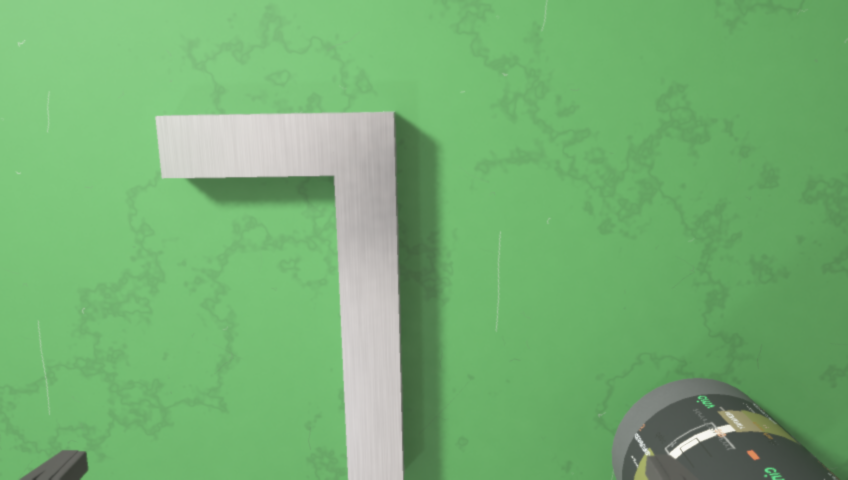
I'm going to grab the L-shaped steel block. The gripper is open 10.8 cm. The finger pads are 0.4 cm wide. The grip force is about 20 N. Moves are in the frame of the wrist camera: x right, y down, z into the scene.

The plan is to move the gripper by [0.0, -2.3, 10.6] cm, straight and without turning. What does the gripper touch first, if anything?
Nothing
